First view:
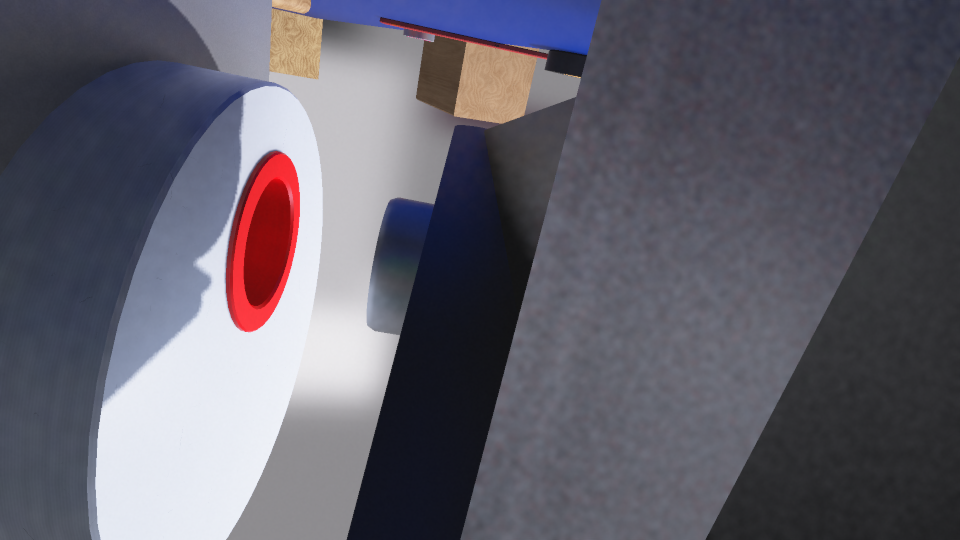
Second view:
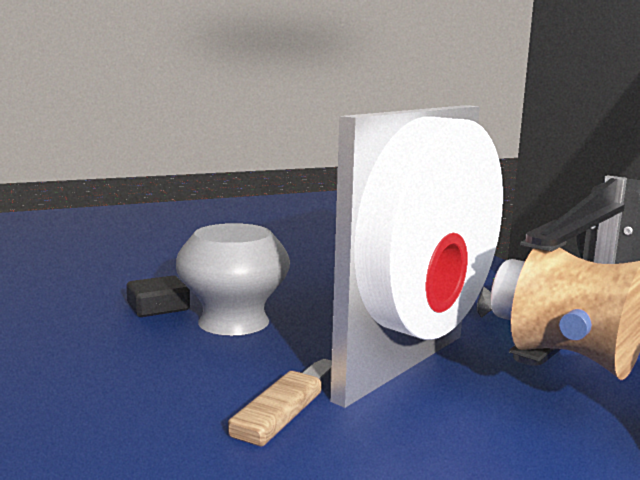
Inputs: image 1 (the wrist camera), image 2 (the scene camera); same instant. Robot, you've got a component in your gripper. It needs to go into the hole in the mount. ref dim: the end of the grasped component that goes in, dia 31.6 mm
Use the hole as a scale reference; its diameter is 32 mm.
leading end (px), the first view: (380, 262)
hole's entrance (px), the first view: (271, 243)
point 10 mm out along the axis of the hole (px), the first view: (312, 250)
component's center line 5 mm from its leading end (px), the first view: (402, 266)
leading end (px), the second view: (503, 287)
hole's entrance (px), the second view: (448, 273)
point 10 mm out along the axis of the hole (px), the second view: (465, 277)
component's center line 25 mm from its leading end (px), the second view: (549, 298)
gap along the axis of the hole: 28 mm
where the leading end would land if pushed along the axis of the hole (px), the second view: (456, 276)
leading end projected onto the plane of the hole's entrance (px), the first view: (257, 240)
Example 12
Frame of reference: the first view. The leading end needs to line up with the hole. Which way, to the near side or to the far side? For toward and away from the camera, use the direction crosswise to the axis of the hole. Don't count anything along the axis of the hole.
far side
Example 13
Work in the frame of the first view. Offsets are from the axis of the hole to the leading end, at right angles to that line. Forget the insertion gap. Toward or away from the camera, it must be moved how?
Away from the camera
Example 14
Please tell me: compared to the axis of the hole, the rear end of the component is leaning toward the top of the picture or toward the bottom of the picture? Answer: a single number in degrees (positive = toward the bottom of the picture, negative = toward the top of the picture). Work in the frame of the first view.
-0.1
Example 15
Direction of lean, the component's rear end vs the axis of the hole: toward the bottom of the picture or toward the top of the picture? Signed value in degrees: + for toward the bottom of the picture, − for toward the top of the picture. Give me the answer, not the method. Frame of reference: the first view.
-0.1
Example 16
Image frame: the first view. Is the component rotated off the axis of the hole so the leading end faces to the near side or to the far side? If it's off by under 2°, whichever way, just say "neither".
neither
